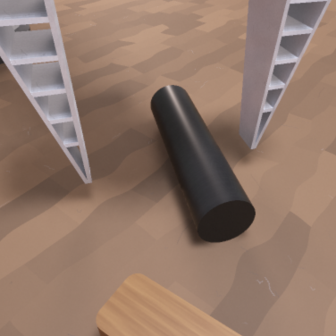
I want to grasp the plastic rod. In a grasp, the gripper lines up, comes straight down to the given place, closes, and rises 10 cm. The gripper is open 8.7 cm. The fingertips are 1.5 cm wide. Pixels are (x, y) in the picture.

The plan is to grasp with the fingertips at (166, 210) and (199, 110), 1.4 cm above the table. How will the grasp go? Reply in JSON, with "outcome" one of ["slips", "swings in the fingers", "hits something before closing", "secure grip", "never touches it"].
{"outcome": "hits something before closing"}
